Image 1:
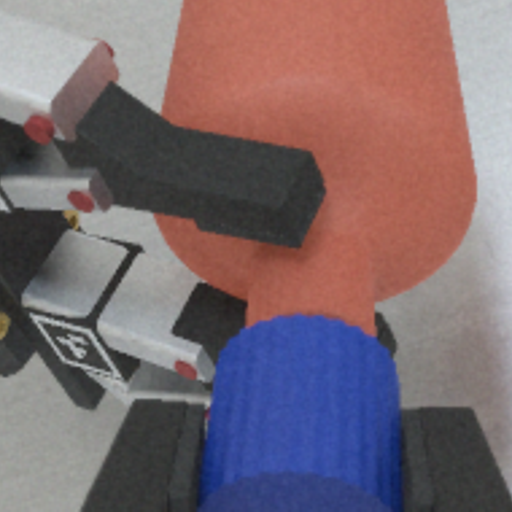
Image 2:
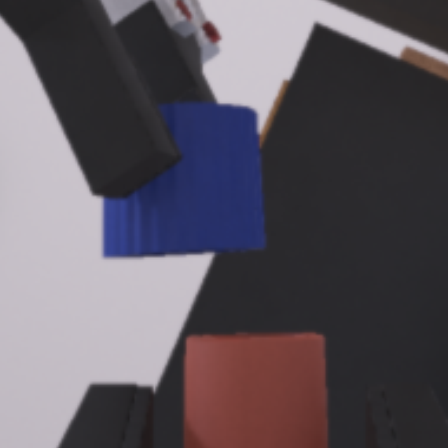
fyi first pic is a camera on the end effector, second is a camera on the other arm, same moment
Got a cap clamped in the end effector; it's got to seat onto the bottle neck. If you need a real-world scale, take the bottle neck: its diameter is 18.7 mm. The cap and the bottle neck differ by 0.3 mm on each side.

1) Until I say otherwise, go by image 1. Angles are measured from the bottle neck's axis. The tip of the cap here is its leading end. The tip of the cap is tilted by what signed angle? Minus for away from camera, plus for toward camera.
-2°
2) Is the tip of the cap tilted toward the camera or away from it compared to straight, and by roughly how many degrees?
Away from the camera, 2°
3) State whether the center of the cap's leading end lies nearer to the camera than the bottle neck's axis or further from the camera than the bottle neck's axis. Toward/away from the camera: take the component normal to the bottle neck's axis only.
Nearer
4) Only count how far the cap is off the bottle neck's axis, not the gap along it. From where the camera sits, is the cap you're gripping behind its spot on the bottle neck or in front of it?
In front
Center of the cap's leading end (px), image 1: (307, 377)
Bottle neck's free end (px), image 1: (310, 352)
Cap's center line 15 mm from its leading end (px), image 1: (300, 496)
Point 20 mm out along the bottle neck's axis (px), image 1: (308, 499)
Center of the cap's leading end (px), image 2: (184, 252)
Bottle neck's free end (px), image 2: (255, 335)
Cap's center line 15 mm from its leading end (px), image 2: (181, 145)
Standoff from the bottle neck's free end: 10.8 mm
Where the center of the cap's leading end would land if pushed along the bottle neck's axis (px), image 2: (183, 336)
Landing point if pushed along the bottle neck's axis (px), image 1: (308, 303)
